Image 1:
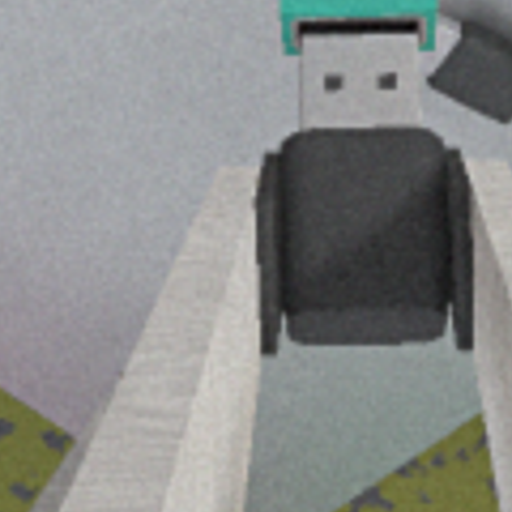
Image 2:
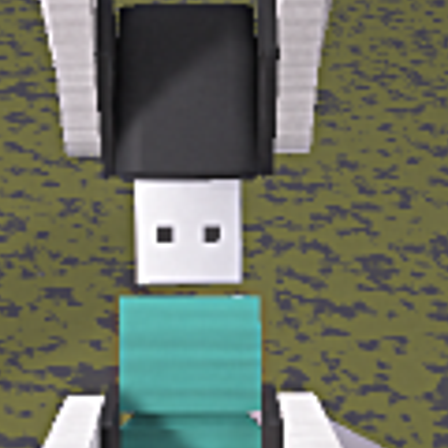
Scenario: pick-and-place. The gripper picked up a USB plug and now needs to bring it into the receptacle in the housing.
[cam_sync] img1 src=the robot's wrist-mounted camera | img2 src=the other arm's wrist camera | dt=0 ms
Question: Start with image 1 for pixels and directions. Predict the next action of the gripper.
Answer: It's lined up and straight, so slide it straight in.
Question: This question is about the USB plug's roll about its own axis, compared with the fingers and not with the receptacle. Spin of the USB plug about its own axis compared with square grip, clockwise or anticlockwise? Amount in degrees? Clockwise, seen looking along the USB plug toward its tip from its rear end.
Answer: 0°
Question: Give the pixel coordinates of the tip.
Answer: (359, 44)
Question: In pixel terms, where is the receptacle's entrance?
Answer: (359, 32)
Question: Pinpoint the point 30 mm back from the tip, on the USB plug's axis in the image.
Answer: (366, 316)
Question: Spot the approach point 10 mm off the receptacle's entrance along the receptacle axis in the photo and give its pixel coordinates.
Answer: (361, 118)
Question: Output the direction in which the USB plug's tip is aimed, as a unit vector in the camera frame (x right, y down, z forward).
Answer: [-0.02, -0.89, 0.46]
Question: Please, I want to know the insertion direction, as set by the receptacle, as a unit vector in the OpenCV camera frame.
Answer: [-0.02, -0.89, 0.46]
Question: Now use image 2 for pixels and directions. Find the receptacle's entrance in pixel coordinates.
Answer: (189, 296)
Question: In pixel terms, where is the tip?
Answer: (189, 284)
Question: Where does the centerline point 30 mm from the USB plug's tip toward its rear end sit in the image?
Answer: (186, 20)
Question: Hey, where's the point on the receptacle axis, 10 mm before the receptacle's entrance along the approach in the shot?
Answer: (188, 209)
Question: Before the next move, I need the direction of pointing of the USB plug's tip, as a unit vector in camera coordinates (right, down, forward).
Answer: [0.01, 1.00, 0.05]
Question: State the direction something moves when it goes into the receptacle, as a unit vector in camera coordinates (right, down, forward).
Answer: [0.01, 1.00, 0.05]
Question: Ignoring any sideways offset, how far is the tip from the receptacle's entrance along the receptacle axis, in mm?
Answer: 1 mm
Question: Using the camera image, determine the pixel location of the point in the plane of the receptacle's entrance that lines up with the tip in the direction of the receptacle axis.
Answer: (189, 296)
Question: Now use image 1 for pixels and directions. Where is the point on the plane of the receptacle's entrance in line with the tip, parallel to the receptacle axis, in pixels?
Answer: (359, 32)
